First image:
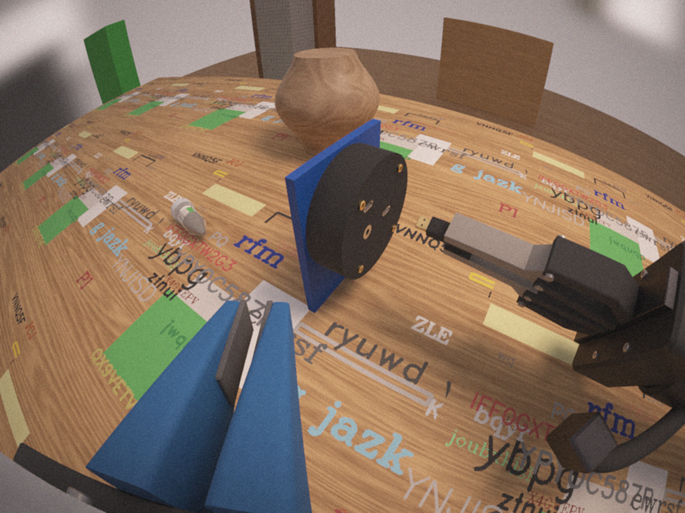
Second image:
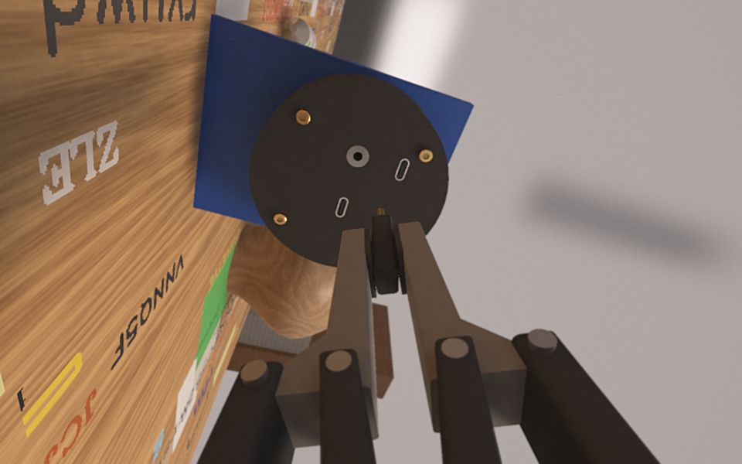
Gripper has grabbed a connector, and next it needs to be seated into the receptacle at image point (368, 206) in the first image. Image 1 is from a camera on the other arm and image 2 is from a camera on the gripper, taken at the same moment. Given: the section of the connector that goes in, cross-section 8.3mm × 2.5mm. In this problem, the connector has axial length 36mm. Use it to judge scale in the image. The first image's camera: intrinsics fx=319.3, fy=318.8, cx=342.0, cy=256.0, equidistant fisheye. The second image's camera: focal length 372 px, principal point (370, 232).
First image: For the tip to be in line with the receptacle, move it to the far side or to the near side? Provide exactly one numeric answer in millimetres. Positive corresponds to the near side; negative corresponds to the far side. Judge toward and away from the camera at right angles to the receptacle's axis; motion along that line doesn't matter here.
12.6
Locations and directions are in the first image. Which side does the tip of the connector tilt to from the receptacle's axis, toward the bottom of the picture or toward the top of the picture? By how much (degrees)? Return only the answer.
down, 1 deg
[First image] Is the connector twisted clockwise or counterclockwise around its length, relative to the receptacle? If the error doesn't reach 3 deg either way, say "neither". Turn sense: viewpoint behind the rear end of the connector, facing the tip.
counterclockwise
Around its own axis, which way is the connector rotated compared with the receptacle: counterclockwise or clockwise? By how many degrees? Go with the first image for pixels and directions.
counterclockwise, 25 deg
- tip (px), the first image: (417, 221)
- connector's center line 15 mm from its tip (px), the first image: (442, 230)
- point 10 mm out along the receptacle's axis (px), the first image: (384, 212)
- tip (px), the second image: (381, 217)
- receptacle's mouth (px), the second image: (402, 169)
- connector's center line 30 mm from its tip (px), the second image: (385, 267)
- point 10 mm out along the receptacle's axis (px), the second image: (404, 179)
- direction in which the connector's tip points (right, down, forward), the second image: [-0.02, -0.52, 0.85]
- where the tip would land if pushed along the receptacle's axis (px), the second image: (378, 188)
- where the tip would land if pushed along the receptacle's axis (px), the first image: (377, 205)
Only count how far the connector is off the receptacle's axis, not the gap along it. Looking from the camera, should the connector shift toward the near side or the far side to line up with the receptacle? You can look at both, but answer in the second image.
Near side
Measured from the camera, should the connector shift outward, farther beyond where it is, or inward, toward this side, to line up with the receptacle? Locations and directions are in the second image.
Inward
